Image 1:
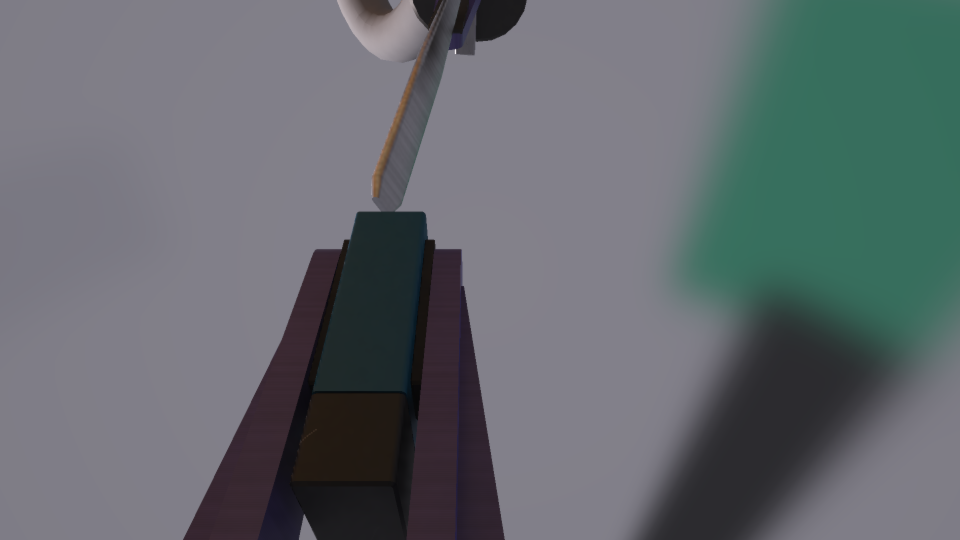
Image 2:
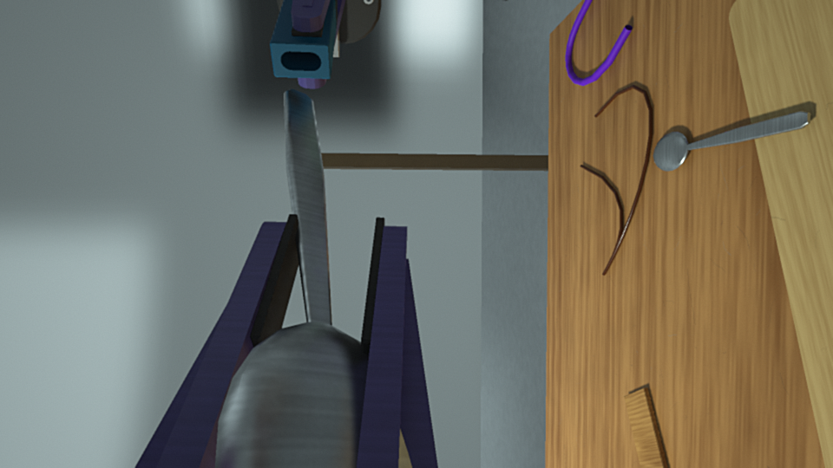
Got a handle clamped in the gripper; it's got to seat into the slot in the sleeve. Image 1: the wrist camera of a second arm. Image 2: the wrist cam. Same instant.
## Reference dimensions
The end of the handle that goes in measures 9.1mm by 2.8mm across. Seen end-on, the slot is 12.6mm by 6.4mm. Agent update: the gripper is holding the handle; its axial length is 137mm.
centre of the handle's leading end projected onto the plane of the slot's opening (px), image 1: (372, 249)
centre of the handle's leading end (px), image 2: (298, 93)
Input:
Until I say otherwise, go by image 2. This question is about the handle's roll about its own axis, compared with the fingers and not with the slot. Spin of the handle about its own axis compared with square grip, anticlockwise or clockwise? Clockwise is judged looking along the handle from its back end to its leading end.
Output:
clockwise
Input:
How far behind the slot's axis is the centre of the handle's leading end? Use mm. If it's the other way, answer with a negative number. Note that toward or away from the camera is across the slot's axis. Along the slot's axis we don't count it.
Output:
4
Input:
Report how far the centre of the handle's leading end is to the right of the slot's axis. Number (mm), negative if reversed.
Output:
1
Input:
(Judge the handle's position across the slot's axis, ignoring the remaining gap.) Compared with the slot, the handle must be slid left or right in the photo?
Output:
Left
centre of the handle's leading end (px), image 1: (381, 206)
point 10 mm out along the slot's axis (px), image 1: (401, 214)
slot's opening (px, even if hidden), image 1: (396, 249)
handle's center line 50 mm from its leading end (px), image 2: (306, 178)
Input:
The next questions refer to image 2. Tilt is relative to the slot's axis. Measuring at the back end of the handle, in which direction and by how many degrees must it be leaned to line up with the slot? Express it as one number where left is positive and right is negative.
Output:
+6°
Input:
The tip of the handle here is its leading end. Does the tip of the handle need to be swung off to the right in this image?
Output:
Yes.
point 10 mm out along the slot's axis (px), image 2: (297, 77)
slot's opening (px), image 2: (301, 61)
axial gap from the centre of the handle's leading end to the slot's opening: 12 mm
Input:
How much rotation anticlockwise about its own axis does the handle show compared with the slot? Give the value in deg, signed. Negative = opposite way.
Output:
-24
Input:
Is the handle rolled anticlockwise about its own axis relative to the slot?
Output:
no
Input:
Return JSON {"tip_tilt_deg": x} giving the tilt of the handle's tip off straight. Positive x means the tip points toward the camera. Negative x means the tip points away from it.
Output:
{"tip_tilt_deg": -10}
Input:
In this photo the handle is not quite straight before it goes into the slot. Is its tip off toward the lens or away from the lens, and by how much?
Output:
Away from the lens, 10°
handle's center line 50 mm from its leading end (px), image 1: (431, 60)
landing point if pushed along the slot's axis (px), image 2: (302, 73)
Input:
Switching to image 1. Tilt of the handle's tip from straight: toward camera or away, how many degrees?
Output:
Away, 10°
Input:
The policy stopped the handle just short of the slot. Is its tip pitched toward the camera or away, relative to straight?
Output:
Its tip is pitched away from the camera.
